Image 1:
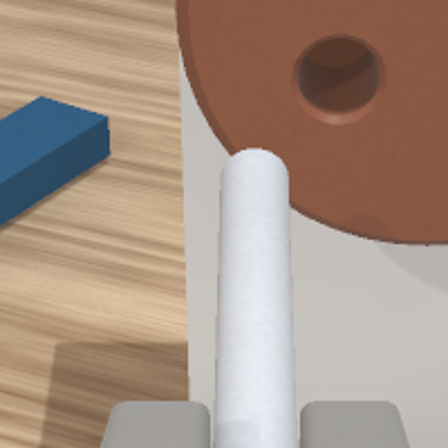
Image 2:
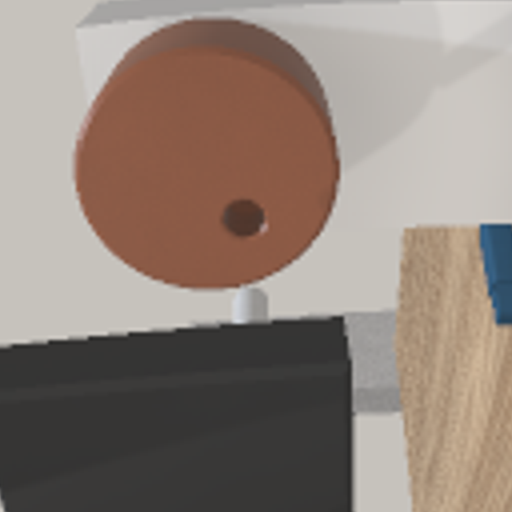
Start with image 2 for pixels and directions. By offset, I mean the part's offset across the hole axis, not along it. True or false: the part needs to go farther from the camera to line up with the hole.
False

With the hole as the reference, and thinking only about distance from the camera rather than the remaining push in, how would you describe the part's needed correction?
Closer to the camera

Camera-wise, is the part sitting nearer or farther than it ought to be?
farther

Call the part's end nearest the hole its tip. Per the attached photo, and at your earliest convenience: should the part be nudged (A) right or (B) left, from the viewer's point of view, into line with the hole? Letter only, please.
B

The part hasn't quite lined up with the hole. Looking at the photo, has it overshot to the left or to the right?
It has overshot to the right.
